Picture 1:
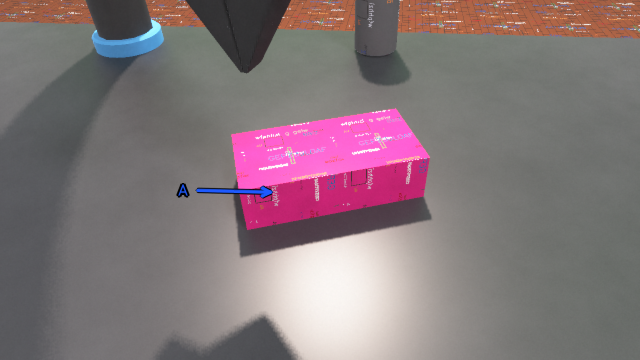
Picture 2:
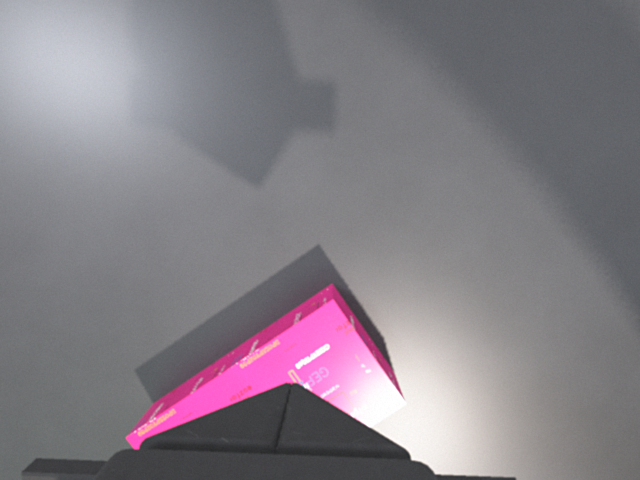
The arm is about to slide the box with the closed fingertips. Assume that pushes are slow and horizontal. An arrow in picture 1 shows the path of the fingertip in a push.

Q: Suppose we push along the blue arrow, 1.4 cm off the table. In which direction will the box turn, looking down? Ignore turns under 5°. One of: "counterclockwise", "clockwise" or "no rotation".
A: counterclockwise
